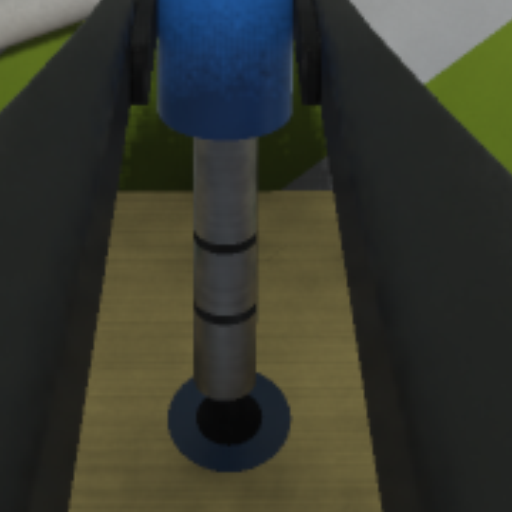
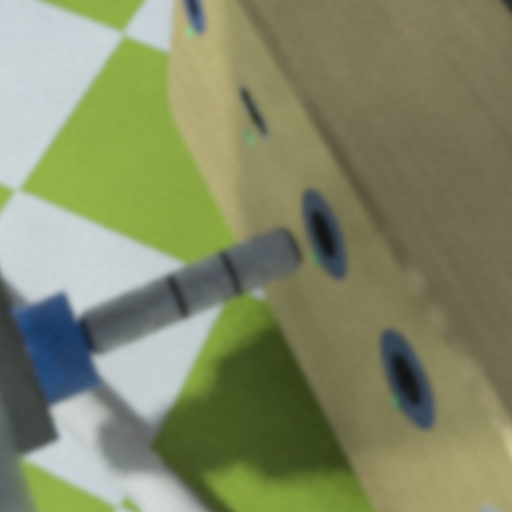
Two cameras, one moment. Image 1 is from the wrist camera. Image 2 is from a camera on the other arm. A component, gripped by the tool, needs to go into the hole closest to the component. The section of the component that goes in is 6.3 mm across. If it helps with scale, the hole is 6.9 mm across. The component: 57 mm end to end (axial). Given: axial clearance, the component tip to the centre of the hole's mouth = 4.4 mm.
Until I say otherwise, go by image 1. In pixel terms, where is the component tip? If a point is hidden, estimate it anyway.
(225, 387)
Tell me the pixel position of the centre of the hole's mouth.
(229, 417)
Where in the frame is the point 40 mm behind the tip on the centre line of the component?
(225, 11)
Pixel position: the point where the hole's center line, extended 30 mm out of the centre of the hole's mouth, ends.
(227, 175)
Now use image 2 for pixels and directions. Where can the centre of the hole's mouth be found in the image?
(323, 234)
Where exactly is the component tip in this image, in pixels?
(295, 245)
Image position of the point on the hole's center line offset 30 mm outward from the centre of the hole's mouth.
(112, 306)
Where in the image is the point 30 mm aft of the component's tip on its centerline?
(84, 336)
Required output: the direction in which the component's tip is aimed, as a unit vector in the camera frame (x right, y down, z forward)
[0.92, -0.38, 0.10]
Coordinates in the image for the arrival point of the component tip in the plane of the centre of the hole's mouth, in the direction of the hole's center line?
(325, 234)
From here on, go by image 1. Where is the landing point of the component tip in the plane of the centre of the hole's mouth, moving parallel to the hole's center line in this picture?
(225, 420)
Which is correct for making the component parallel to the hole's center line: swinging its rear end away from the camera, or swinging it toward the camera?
Toward
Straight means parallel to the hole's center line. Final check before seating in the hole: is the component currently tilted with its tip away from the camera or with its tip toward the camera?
It is tilted with its tip 10° toward the camera.
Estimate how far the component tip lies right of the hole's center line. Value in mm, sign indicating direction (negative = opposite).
-0.4
